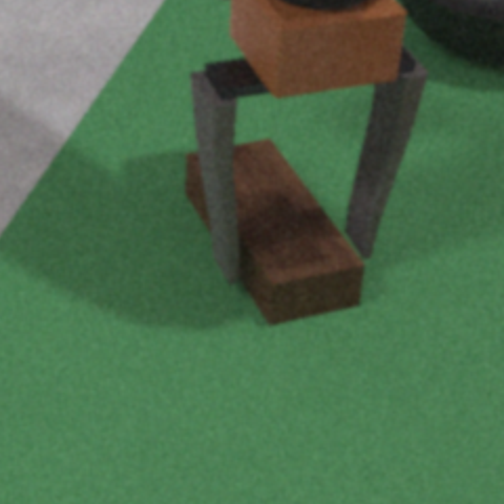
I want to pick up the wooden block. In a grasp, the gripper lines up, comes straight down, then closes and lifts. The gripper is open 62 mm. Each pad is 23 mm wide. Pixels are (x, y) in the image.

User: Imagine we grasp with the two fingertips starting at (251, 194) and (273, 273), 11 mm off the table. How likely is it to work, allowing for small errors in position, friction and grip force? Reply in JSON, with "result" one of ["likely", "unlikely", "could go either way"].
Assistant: {"result": "unlikely"}
